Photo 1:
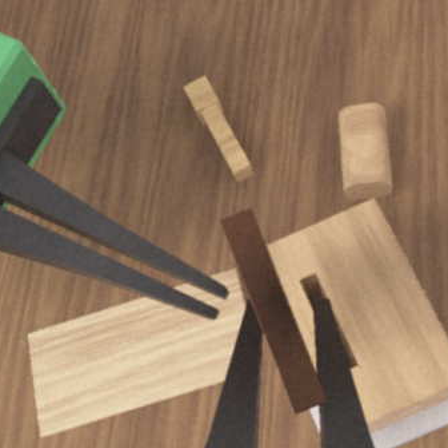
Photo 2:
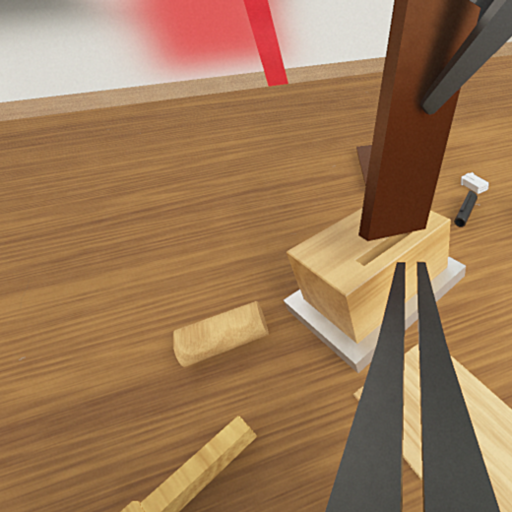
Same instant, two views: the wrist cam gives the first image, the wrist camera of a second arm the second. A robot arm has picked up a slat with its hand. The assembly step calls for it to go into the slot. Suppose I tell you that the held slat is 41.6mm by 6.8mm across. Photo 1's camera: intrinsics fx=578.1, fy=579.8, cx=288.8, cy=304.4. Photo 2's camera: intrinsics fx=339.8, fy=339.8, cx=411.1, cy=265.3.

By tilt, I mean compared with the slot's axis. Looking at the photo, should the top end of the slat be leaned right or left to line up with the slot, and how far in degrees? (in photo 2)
Left, 15°
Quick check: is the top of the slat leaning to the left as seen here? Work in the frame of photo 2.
No.
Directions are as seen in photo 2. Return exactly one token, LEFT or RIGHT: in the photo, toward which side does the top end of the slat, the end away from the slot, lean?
RIGHT
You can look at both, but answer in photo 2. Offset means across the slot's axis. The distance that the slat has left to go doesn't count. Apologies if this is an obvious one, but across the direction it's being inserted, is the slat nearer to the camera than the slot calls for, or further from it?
nearer
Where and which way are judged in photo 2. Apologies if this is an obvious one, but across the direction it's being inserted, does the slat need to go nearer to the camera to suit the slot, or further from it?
further
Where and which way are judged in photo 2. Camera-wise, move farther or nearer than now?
Farther
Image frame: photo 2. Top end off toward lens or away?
away
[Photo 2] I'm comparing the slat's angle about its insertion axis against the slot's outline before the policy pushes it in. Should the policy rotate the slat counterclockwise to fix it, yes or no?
Yes.
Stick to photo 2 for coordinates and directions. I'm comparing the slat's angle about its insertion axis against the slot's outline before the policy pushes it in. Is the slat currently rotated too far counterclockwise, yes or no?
No.
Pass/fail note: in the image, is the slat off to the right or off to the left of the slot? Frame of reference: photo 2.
Off to the right
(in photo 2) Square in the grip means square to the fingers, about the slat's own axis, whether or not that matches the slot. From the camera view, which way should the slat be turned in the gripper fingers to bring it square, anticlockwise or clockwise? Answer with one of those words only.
clockwise
